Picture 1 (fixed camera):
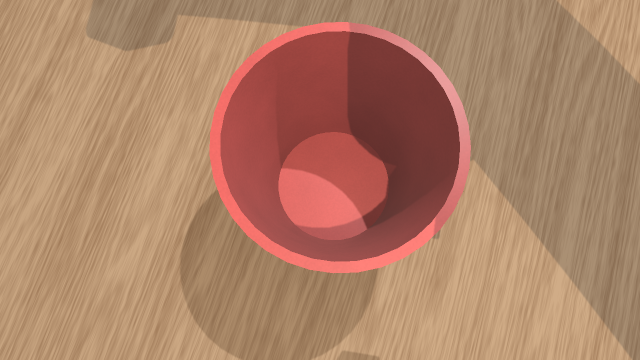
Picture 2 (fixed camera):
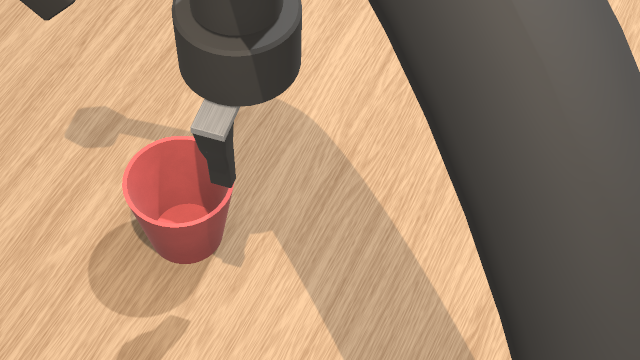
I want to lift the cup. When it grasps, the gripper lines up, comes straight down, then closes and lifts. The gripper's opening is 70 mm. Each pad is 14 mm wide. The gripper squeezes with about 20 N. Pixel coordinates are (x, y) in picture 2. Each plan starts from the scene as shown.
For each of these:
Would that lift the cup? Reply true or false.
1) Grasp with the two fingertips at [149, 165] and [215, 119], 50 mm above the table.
false
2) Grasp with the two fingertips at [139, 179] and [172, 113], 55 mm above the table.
false
